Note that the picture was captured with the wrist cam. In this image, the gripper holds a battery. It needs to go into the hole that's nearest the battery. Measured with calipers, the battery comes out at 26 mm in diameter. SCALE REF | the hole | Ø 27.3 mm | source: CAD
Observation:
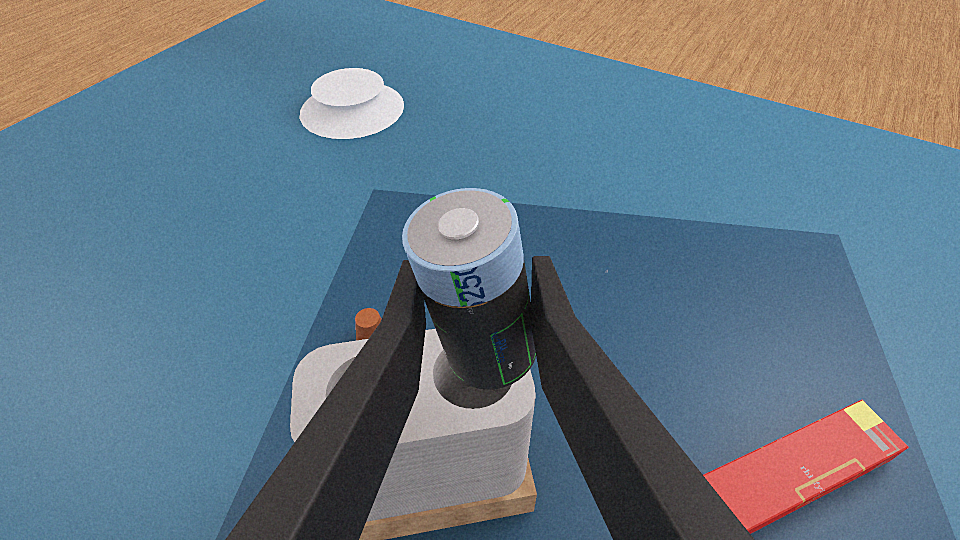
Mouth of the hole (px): (473, 371)
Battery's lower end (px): (492, 349)
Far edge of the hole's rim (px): (473, 337)
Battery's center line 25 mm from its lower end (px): (477, 296)
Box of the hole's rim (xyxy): [432, 337, 514, 408]
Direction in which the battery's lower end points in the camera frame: [0.16, 0.65, 0.74]
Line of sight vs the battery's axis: 34°
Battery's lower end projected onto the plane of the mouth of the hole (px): (492, 394)
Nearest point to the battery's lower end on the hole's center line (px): (471, 325)

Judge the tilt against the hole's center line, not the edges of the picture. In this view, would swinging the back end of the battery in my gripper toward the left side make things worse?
Yes

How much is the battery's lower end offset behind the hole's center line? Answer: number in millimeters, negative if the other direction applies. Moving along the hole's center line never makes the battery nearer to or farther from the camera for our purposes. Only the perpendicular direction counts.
-9

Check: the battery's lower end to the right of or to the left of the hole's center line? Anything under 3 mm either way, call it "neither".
Right

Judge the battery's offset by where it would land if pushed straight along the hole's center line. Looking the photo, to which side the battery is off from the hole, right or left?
Right
